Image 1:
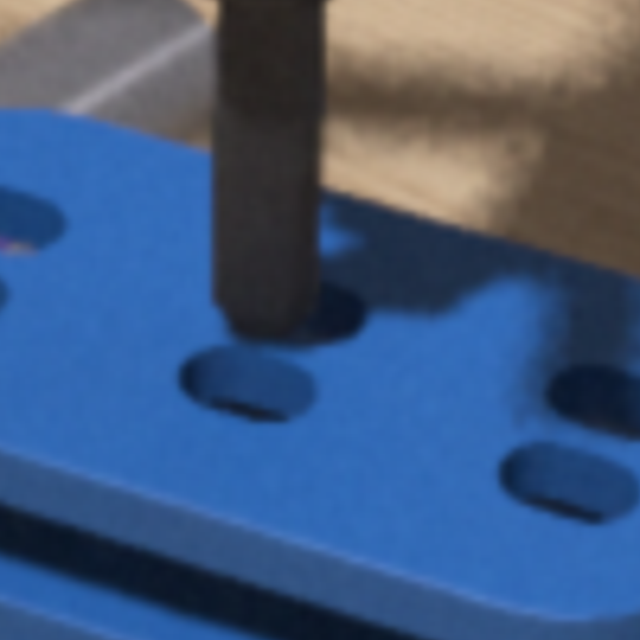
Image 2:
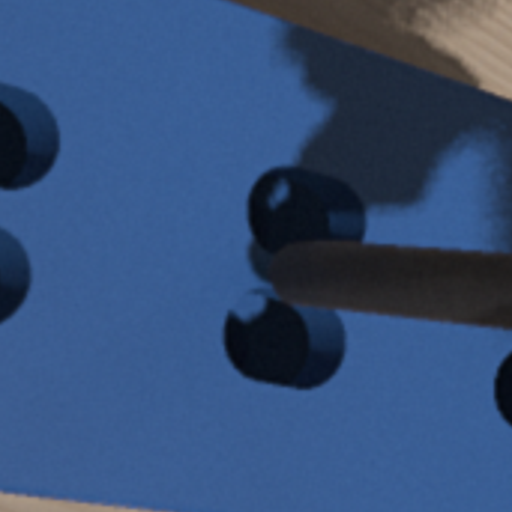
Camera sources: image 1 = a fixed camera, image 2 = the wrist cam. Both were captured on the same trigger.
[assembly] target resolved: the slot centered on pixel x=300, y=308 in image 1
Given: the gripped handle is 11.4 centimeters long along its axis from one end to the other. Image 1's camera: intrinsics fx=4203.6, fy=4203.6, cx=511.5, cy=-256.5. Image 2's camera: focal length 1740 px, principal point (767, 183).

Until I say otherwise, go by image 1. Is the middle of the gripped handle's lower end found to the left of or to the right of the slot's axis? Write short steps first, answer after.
Leading end at (263, 325), slot at (300, 308)
Gap along the axis ≈ 1.8 mm
Pushed straight in, it lands at (263, 339)
Its miss has a component of 36.5 px to the left
Scale that way ≈ 10.23 px/mm
Offset = 36.5 / 10.23 = 3.6 mm
Answer: Left
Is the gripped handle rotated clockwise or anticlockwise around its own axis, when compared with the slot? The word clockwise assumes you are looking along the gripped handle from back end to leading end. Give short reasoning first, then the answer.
Across its leading end, its midline runs from (231, 321) to (295, 328)
Matched to the slot, that would run from (234, 315) to (292, 334)
So it's rolled about 15° anticlockwise
Answer: Anticlockwise
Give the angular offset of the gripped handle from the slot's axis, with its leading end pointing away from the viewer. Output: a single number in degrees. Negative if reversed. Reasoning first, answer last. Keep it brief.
Leading end at (263, 325)
30 mm back along its center line: (269, 96)
If it were straight, that would be at (270, 75)
The difference has a component of 19.0 px toward the viewer
At about 6.42 px/mm, that's 19.0 / 6.42 = 3.0 mm
Its back end leans asin(3.0 / 30) = 6° that way, so its leading end points away from the viewer
Answer: 6
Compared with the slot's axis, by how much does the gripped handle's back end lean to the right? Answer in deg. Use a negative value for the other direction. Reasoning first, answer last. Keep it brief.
Leading end at (263, 325)
30 mm back along its center line: (269, 96)
If it were straight, that would be at (270, 75)
The difference has a component of 0.8 px to the left
At about 10.76 px/mm, that's 0.8 / 10.76 = 0.1 mm
Its back end leans asin(0.1 / 30) = 0° that way
Answer: 0
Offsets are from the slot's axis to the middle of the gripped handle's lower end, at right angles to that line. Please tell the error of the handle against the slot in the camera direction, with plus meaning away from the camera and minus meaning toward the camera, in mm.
-5.0 mm
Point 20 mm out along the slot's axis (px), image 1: (306, 145)
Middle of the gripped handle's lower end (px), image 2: (295, 270)
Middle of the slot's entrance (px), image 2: (308, 217)
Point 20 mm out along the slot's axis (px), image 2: (424, 202)
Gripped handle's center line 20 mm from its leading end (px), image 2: (416, 281)
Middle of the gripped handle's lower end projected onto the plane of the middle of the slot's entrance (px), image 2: (286, 271)
